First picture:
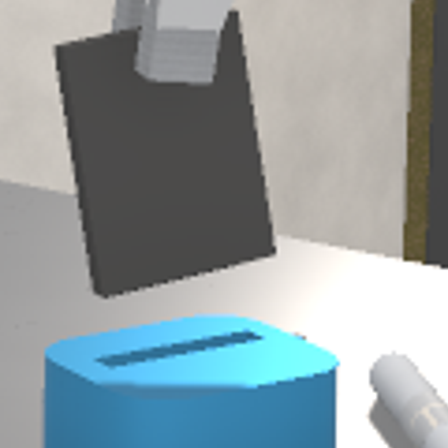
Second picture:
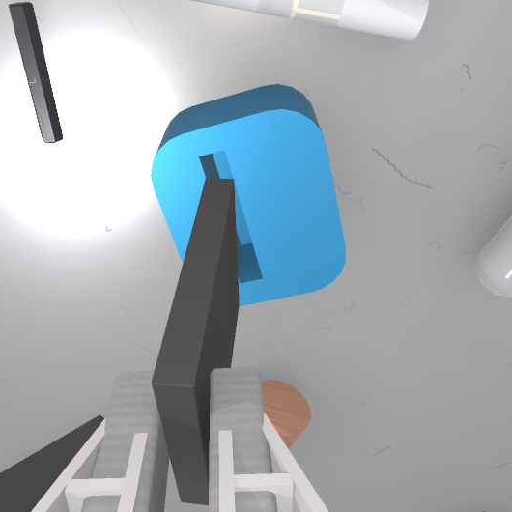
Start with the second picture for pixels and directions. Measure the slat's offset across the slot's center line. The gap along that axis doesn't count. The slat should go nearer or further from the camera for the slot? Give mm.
Further, 1.2 mm.
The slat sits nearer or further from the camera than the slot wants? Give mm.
Nearer, 1.2 mm.
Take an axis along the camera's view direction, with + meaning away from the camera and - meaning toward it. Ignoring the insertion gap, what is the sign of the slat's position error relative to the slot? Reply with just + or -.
-
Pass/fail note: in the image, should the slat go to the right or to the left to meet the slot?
To the right
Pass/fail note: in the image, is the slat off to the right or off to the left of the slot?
Off to the left
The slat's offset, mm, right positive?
-1.8 mm
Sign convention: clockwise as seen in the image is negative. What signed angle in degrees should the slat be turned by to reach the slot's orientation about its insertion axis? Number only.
14
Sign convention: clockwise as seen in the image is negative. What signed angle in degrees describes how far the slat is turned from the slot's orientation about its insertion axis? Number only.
-14
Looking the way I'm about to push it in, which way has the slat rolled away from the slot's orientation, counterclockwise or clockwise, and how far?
Clockwise, 14°.
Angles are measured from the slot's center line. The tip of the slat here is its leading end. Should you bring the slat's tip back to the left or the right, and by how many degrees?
The left, 4°
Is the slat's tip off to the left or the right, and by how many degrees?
The right, 4°
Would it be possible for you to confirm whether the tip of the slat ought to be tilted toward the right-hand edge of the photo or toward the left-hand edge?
It ought to be tilted toward the left-hand edge.
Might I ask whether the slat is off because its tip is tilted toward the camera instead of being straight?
Yes
